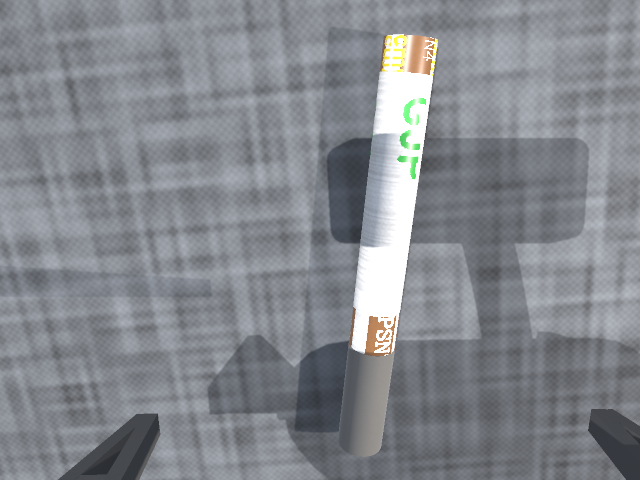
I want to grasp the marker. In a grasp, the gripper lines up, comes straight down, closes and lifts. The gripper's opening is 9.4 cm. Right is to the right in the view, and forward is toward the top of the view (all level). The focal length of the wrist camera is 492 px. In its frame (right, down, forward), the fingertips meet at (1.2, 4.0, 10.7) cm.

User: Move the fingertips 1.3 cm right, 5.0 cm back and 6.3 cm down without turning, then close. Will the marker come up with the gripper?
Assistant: Yes.
